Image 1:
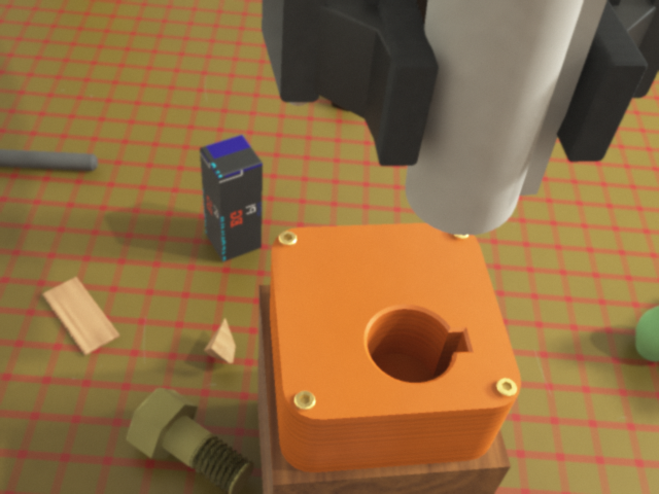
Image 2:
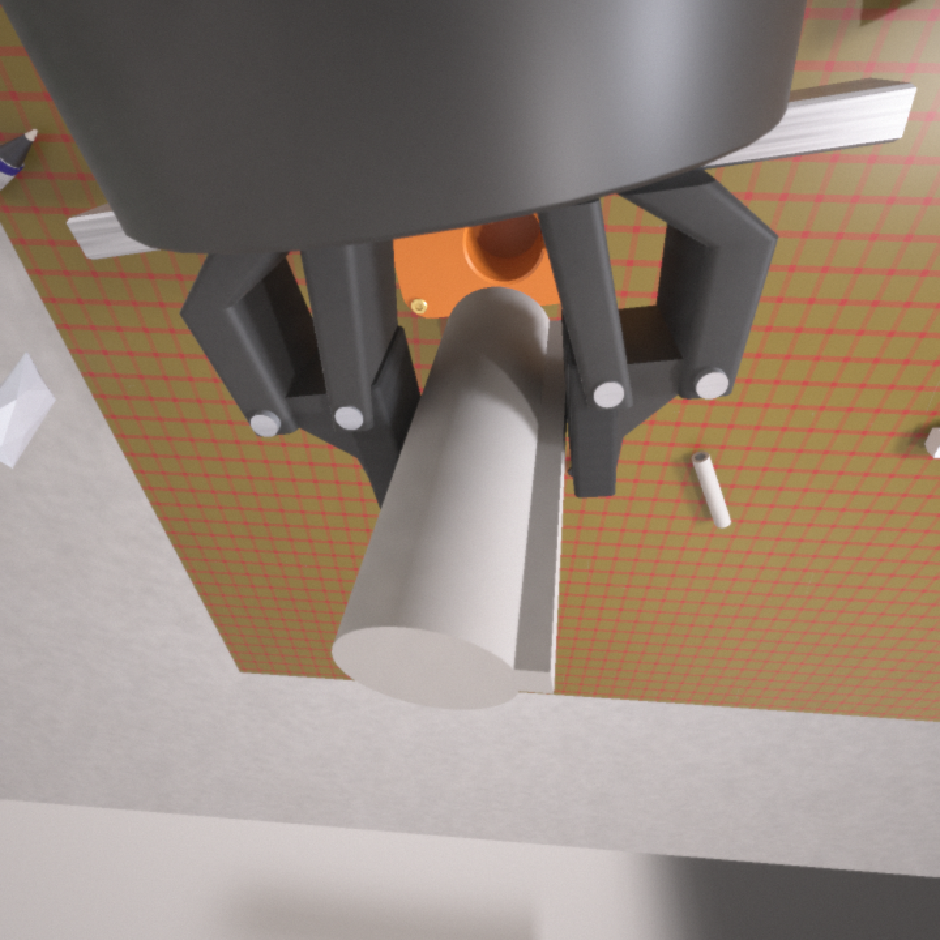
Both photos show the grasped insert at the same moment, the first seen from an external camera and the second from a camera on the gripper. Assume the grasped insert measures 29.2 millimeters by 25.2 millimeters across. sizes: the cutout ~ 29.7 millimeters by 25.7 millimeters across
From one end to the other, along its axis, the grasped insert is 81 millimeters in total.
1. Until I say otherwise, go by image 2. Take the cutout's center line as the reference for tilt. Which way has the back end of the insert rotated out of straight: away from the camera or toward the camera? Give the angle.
Away from the camera, 7°

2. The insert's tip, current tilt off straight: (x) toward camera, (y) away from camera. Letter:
x

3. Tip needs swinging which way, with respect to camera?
Away from the camera.

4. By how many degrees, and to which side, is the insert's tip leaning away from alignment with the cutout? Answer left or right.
4 degrees, right

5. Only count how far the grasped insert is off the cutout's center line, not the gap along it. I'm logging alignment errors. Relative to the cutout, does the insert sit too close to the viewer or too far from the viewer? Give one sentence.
It sits too far from the viewer.

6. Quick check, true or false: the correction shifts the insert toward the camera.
True

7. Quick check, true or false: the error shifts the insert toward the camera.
False

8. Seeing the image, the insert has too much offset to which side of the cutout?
The right

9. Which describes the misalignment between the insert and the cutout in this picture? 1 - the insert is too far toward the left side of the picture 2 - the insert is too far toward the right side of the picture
2

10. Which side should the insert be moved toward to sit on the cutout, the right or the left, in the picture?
left
